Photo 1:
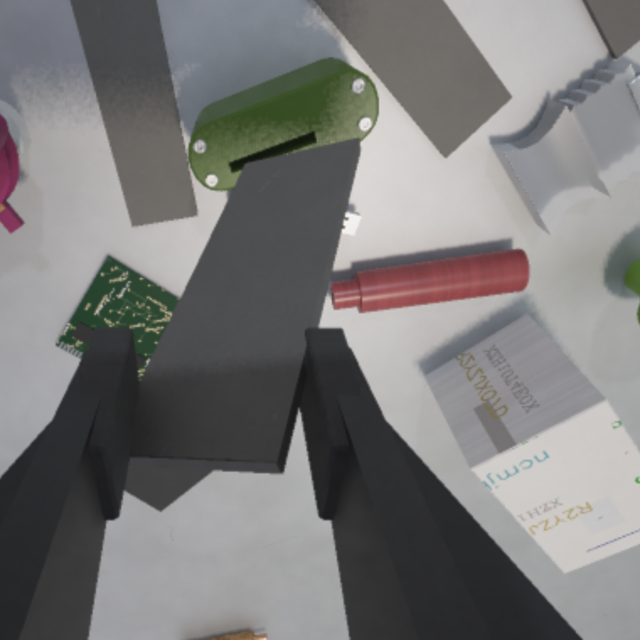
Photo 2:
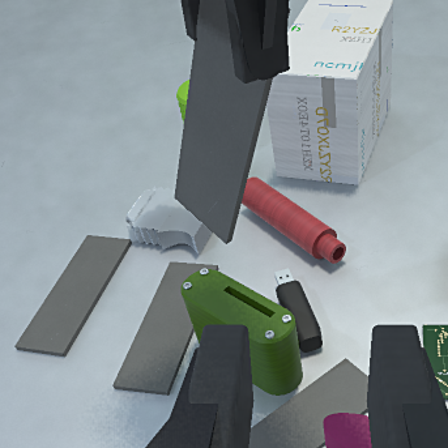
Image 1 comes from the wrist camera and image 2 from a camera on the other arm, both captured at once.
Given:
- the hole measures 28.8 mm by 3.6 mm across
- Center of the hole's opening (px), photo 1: (272, 152)
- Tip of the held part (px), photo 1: (301, 156)
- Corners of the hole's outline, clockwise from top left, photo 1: (228, 162), (314, 130), (317, 142), (231, 173)
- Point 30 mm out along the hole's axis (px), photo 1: (278, 178)
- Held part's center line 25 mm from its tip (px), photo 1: (279, 215)
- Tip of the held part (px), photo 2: (202, 219)
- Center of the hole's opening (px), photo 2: (248, 301)
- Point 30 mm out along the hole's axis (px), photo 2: (236, 249)
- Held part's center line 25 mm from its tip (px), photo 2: (212, 167)
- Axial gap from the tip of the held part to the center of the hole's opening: 46.9 mm
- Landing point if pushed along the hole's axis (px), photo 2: (226, 305)
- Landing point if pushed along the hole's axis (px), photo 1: (285, 120)
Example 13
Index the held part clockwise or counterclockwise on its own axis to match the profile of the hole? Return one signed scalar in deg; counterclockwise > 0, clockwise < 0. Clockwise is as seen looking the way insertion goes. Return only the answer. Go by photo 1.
0.5
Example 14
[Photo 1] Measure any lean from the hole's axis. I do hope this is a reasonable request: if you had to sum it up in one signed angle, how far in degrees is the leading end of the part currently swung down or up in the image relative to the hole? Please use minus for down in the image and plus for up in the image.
+15.3°
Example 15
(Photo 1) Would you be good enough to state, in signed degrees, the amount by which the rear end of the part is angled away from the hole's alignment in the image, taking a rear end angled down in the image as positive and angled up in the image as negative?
+15.3°
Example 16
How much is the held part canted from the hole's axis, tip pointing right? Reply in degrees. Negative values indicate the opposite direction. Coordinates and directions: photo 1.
14.8
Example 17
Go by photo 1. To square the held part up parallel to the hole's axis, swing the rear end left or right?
Right
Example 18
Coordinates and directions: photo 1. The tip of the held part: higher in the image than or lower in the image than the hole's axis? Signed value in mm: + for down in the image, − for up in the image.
-9.5
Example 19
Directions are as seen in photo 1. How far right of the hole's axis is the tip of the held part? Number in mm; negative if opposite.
3.7
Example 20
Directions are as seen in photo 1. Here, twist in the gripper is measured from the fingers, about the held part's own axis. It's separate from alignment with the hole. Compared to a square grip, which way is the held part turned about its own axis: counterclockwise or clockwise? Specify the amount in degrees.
21.6° counterclockwise
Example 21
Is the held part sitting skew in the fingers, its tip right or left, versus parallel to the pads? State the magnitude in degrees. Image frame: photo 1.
16.1° right
